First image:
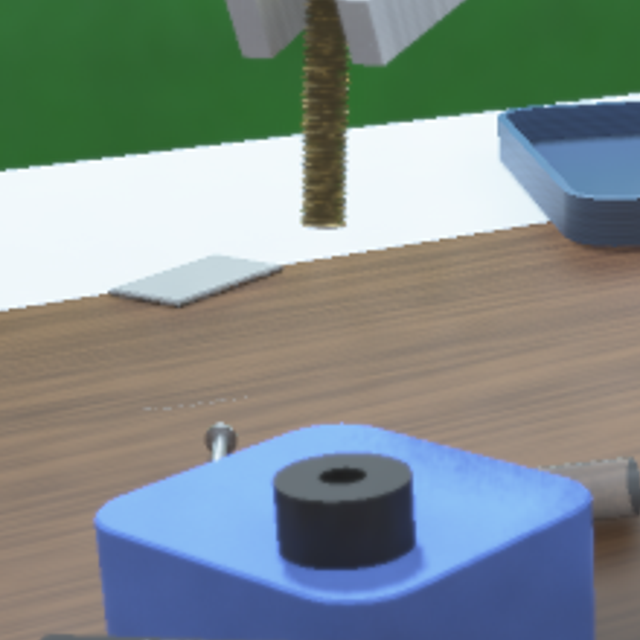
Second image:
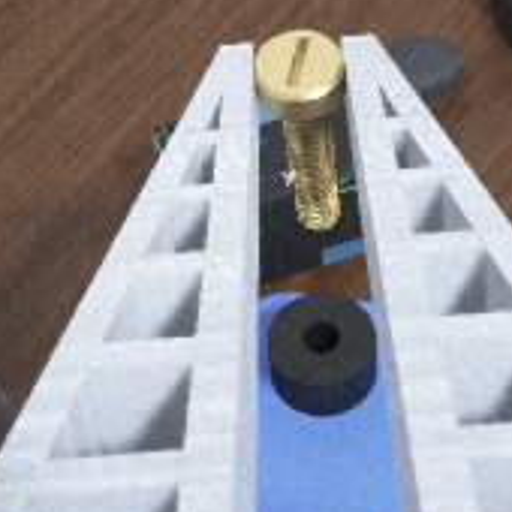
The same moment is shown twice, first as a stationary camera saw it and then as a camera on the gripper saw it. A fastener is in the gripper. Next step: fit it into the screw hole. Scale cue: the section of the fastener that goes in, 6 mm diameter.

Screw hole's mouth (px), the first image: [342, 476]
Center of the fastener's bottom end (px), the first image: [323, 225]
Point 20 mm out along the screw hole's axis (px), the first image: [332, 326]
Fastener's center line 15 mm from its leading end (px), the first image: [325, 103]
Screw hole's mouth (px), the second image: [321, 337]
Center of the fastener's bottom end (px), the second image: [319, 213]
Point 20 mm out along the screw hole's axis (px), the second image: [315, 262]
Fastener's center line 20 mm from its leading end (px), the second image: [307, 127]
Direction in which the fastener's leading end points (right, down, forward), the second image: [0.06, 0.62, 0.78]
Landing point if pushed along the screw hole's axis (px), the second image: [328, 342]
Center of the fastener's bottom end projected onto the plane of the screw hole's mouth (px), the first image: [340, 472]
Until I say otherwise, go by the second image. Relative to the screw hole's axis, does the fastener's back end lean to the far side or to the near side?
Near side
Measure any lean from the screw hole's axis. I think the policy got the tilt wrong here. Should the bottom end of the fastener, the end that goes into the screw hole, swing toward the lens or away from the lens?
toward
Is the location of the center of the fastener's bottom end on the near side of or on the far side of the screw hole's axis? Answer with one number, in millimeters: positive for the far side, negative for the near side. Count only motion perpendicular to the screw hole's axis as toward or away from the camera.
-1
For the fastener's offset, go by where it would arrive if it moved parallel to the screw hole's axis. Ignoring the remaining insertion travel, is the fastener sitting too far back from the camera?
No.
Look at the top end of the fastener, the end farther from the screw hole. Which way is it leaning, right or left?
Left
